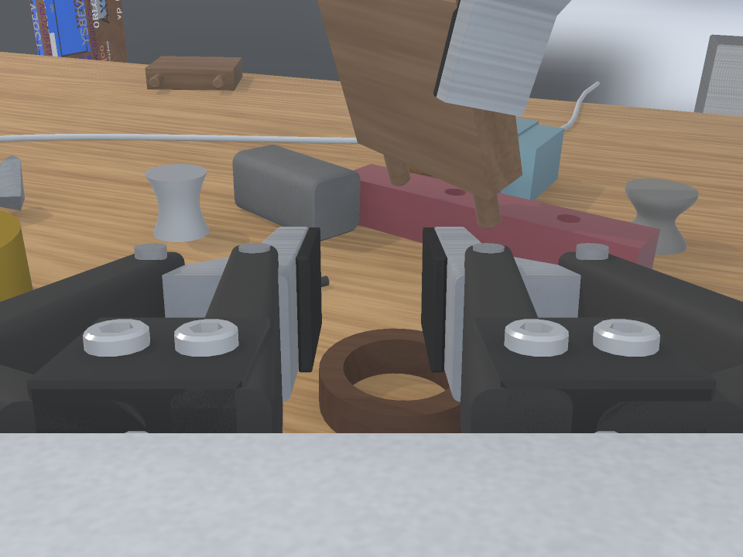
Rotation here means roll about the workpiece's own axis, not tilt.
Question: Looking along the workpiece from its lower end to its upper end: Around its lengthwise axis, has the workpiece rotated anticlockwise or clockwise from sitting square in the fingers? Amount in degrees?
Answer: 19° clockwise
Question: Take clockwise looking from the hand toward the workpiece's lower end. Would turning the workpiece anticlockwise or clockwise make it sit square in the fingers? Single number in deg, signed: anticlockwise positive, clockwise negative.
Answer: -19
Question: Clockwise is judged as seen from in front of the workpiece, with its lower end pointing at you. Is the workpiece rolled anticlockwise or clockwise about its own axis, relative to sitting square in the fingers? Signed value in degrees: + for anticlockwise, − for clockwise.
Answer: -19
